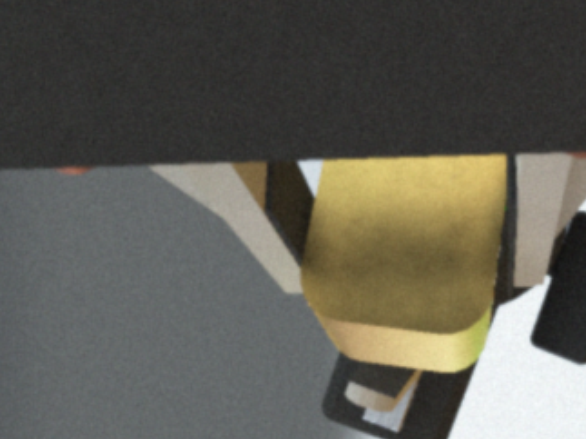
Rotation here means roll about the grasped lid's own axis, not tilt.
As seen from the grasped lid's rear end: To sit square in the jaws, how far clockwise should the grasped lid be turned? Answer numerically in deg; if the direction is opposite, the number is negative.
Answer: -9
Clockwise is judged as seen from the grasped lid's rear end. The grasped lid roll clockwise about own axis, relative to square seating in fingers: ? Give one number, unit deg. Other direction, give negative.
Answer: 9
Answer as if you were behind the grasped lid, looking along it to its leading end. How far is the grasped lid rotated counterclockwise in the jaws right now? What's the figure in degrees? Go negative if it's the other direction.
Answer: -9
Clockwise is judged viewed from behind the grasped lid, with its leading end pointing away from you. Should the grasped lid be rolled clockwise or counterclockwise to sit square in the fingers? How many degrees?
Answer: counterclockwise, 9°
